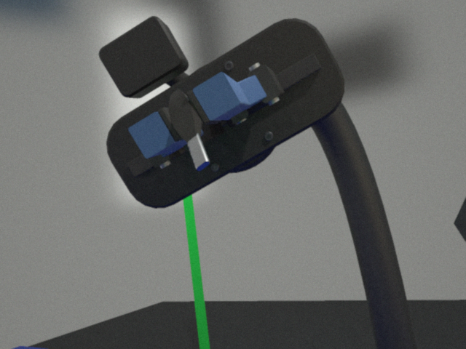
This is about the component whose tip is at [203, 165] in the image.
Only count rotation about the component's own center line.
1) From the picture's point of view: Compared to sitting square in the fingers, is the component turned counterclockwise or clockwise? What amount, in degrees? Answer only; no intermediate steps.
Counterclockwise, 10 degrees
